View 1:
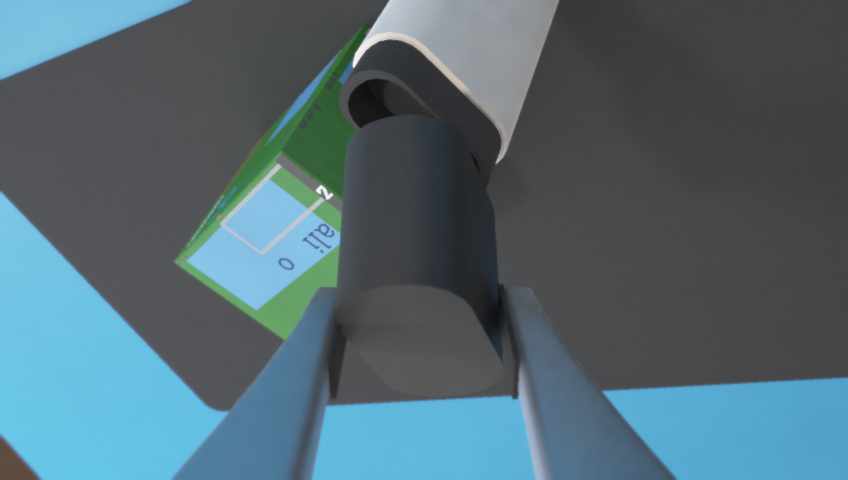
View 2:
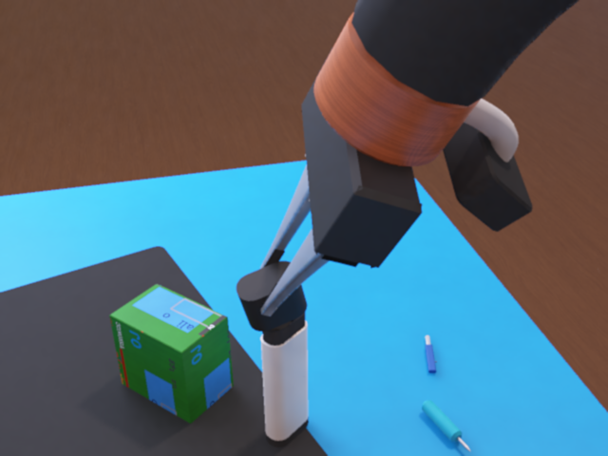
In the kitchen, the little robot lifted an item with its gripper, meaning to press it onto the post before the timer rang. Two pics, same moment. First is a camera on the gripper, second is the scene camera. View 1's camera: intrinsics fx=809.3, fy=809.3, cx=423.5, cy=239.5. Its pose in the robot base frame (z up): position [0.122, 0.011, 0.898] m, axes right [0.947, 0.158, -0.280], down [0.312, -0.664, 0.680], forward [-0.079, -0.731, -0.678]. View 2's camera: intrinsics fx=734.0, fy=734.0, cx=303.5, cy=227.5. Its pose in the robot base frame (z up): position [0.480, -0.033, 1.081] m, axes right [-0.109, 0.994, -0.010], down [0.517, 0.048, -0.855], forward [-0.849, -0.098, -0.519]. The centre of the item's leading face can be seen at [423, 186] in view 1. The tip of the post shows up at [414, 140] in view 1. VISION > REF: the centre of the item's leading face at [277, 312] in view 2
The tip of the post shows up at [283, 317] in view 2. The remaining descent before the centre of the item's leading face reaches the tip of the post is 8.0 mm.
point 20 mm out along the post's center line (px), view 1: [381, 208]
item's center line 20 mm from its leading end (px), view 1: [423, 276]
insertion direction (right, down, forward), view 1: [0.28, -0.68, 0.68]
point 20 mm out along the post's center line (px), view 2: [283, 292]
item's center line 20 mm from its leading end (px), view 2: [271, 293]
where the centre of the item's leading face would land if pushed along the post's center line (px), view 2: [278, 321]
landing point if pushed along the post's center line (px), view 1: [435, 160]
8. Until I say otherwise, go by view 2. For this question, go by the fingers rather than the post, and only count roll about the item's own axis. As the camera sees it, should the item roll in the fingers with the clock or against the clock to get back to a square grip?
with the clock
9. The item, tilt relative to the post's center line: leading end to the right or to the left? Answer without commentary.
right
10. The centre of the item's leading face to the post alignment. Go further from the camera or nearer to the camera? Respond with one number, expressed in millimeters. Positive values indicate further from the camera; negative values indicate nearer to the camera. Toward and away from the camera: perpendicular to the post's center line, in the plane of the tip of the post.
4.2
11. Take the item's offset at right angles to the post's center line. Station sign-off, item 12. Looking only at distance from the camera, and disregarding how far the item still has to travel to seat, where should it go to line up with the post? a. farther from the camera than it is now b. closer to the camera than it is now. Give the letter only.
a
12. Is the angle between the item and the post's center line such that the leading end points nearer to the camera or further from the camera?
further
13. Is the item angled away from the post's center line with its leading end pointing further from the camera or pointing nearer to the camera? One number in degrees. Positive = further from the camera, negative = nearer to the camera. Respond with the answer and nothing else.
16
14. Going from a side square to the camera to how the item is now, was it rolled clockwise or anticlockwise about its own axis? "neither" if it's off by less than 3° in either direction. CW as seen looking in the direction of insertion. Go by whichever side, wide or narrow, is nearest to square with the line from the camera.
anticlockwise
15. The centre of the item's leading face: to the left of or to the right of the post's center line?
left
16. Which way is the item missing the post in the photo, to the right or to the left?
It's missing it to the left.
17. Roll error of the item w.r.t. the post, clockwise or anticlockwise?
clockwise
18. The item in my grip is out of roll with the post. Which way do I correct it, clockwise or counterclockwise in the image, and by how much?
Counterclockwise, by 31°.
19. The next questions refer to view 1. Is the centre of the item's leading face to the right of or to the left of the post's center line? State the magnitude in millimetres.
right, 5.2 mm
